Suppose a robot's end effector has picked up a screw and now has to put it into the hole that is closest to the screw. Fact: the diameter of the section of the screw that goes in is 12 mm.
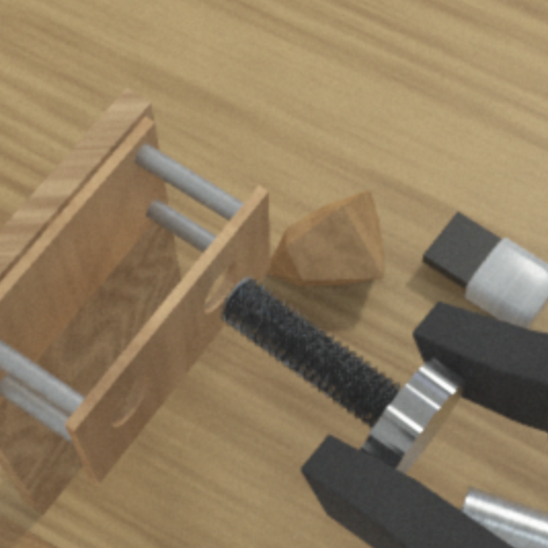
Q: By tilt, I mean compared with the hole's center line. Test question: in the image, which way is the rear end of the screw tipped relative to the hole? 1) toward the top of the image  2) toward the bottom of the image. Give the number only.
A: 2
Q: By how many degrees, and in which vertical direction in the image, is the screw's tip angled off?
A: 3° up
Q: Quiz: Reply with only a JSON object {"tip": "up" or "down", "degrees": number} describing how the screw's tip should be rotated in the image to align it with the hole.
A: {"tip": "down", "degrees": 3}
